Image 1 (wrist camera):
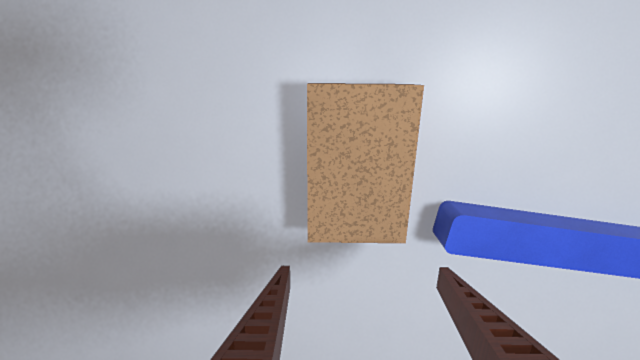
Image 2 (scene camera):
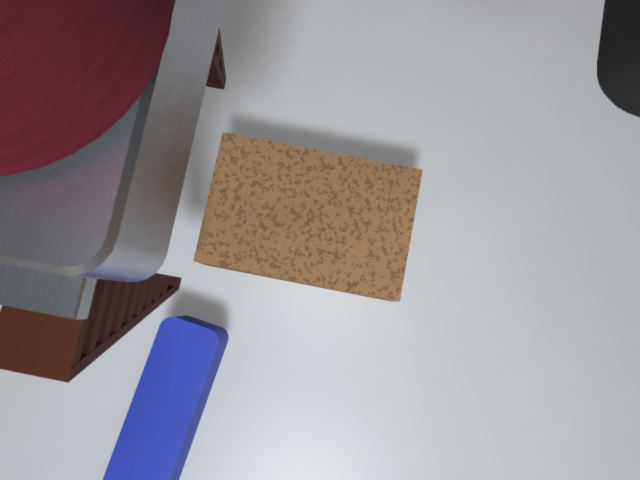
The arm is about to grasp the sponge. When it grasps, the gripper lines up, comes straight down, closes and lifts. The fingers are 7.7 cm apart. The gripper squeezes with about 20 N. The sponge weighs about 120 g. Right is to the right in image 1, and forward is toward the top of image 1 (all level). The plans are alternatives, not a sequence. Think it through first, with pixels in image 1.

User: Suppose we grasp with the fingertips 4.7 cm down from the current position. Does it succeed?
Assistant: Open fingertips: (297, 231) and (412, 233)
Their height above the table: 1.2 cm
Way in: clear.
The fingers overlap it by 1.4 cm from their tips.
Width at the pads: 6.0 cm
Once gripped, the pads press on it head-on.
Weight: about 120 g
Center of mass: (358, 164), 4.6 cm horizontally from the middle of where it's gripped
The pads can hold that.
Answer: Yes.

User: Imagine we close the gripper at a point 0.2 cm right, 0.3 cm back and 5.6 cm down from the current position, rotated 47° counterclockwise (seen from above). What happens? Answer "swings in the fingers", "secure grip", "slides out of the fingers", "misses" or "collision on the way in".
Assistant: Open fingertips: (318, 263) and (396, 192)
Their height above the table: 0.3 cm
Way in: a finger hits the sponge at (409, 210).
Answer: collision on the way in
